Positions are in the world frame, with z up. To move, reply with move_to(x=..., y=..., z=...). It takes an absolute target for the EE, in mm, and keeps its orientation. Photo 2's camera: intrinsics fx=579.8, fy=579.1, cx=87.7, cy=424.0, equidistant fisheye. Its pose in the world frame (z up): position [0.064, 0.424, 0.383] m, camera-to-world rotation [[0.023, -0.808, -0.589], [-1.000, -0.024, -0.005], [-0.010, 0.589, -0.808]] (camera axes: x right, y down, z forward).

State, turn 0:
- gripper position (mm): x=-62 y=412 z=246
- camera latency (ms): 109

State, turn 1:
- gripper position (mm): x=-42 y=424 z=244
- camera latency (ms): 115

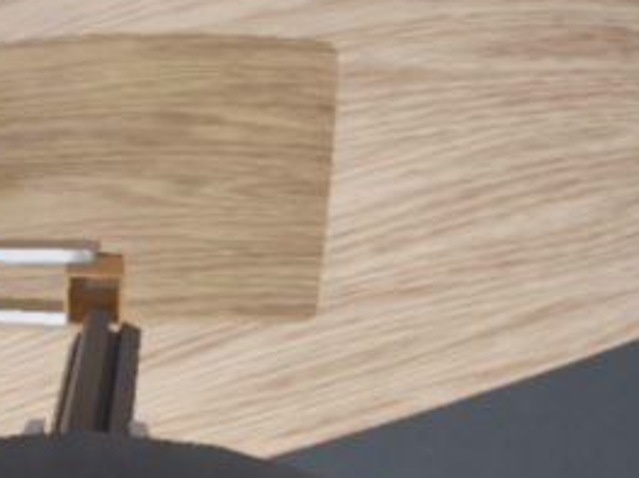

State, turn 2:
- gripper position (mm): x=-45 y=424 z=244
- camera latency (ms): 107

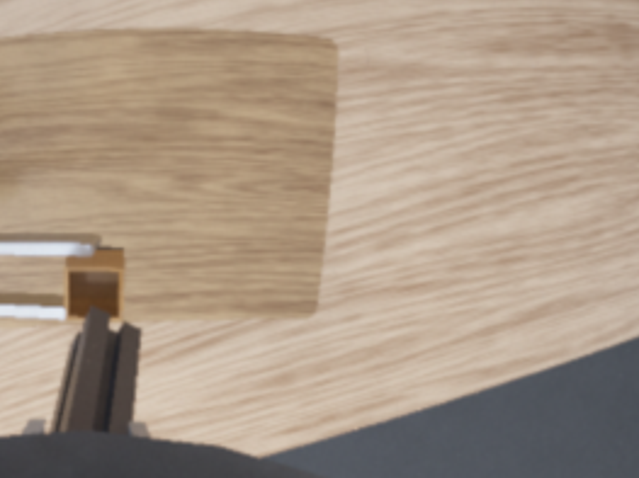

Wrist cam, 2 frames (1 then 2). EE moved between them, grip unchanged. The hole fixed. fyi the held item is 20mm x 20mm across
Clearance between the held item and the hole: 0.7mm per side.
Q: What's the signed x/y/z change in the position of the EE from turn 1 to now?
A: x=-3 y=0 z=0
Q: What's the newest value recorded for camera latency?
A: 107 ms
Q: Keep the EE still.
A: move_to(x=-45, y=424, z=244)
